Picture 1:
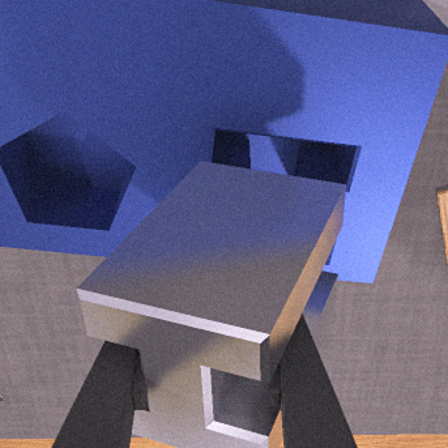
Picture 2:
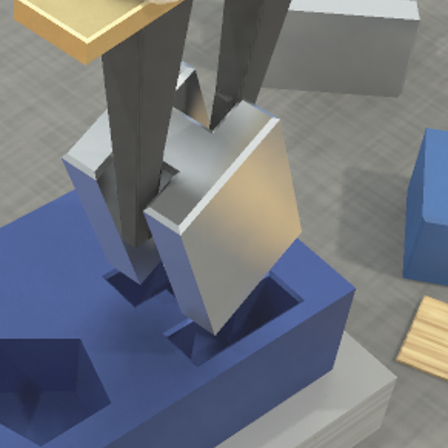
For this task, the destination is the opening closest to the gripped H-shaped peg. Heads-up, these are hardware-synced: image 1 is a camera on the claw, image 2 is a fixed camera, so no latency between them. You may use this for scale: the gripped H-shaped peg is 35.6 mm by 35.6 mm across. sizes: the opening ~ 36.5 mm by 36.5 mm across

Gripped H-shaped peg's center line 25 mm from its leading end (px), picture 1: (235, 292)
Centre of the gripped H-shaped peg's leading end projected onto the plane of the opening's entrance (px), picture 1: (268, 201)
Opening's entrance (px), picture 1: (275, 201)

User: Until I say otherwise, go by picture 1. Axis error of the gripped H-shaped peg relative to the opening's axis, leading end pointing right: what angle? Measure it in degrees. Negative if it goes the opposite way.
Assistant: +21
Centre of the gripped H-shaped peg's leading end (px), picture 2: (205, 249)
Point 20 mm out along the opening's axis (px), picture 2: (212, 236)
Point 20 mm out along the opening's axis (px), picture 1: (279, 244)

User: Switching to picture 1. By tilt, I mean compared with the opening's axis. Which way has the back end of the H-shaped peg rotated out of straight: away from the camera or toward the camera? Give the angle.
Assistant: Toward the camera, 4°

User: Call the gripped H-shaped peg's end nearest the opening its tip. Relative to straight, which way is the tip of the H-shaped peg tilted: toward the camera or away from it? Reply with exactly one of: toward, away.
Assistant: away
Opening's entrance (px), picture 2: (203, 288)

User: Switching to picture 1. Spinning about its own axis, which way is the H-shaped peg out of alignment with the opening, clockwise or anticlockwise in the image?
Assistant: It's out anticlockwise.

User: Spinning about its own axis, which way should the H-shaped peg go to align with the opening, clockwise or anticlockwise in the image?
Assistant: It should go clockwise.
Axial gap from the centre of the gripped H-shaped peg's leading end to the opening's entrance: 15.9 mm

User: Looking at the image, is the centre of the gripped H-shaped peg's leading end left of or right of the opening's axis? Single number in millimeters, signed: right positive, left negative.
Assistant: -1.7
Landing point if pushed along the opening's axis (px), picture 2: (198, 291)
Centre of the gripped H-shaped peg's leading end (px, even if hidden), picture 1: (271, 234)
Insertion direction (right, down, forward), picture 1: [-0.03, -0.60, 0.80]
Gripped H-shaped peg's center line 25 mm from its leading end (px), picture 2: (189, 201)

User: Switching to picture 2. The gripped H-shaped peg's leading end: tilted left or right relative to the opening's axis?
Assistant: Right

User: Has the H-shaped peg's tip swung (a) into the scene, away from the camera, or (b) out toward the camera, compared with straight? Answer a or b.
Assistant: a
